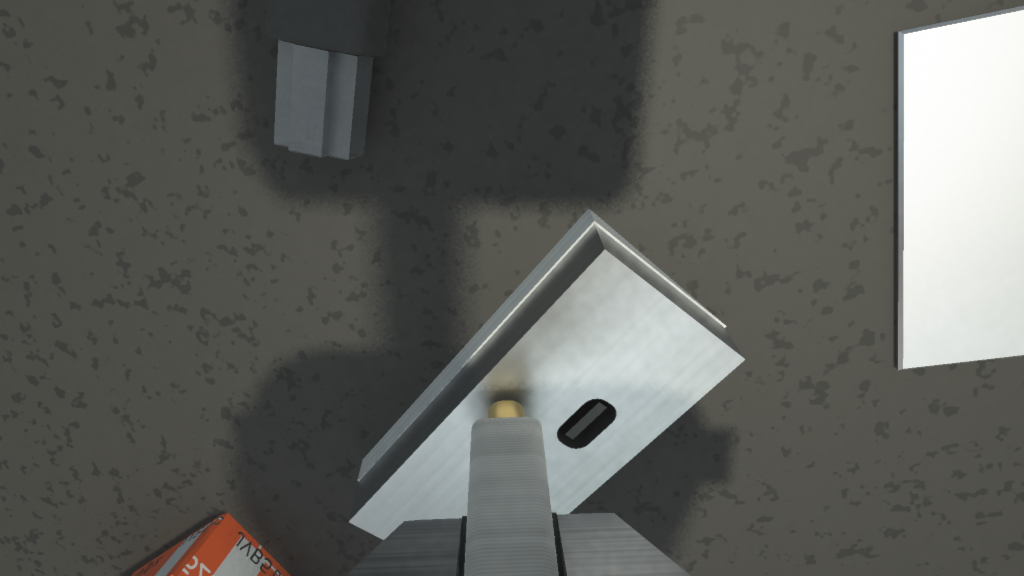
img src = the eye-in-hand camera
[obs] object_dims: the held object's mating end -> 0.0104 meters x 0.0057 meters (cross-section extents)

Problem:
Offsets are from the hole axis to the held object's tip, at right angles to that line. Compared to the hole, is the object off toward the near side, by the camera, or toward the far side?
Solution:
Toward the near side, 2.3 mm.

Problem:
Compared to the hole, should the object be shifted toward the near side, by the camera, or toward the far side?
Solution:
Toward the far side, 2.3 mm.

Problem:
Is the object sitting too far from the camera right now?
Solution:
No

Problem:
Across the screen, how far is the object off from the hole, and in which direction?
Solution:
12.7 mm to the left

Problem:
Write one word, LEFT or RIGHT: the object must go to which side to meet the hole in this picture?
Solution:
RIGHT

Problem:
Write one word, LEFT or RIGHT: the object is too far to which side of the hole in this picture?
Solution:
LEFT

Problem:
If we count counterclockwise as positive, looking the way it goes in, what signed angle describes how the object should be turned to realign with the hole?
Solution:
-40.2°
